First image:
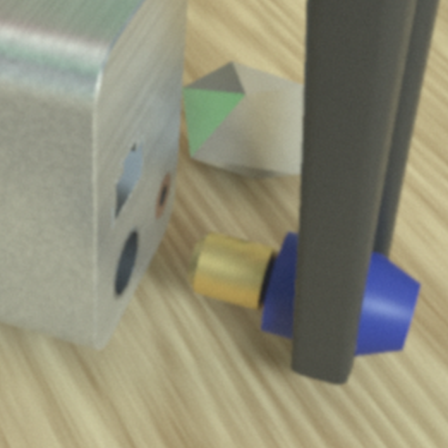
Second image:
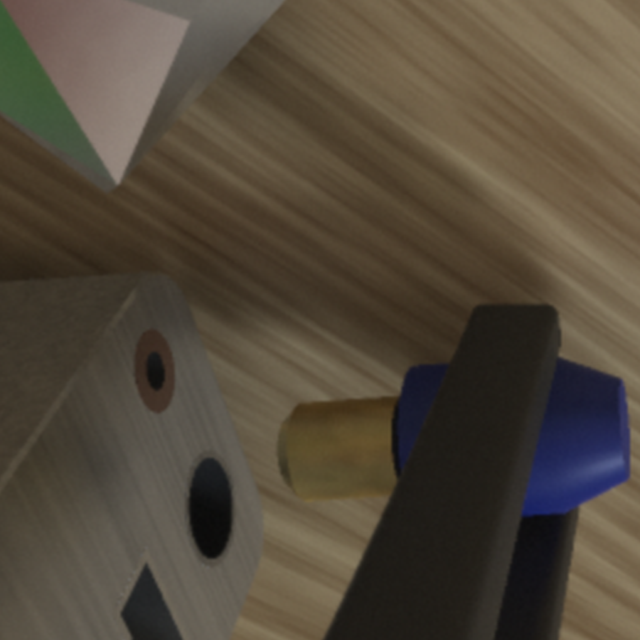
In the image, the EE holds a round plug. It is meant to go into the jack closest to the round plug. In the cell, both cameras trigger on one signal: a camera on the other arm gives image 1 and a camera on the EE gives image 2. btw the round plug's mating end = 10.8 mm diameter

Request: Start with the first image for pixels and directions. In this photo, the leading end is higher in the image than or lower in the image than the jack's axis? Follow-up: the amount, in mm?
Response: 3.5 mm higher
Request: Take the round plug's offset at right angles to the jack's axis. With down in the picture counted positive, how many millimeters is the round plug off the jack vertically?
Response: -3.5 mm
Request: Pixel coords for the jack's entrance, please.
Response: (126, 263)
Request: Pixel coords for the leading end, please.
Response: (194, 259)
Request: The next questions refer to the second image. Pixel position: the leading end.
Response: (290, 453)
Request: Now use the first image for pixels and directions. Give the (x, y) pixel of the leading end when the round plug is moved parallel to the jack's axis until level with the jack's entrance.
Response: (138, 244)
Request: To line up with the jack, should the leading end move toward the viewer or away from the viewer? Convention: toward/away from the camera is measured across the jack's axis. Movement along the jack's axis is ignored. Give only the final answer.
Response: Toward
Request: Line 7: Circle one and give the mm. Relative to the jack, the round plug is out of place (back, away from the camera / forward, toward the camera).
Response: Back, away from the camera, 5.0 mm
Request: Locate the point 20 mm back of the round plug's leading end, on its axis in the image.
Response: (311, 290)
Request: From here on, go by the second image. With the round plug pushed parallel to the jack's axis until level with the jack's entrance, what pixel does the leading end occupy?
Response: (197, 459)
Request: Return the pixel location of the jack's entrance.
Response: (211, 508)
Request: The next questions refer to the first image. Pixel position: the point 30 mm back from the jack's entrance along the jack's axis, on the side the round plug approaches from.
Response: (303, 311)
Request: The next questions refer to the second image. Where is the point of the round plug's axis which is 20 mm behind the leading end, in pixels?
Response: (475, 439)
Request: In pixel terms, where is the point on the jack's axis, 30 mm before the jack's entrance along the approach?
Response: (484, 488)
